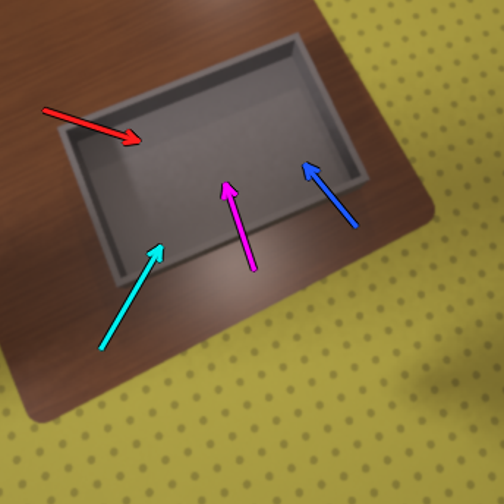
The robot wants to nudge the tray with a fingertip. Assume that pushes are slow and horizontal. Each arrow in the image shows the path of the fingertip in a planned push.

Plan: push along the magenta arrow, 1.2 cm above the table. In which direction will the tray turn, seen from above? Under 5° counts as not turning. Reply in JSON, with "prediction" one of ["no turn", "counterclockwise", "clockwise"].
{"prediction": "no turn"}

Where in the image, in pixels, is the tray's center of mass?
(213, 160)

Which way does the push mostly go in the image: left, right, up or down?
up

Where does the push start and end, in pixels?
From (254, 269) to (225, 184)
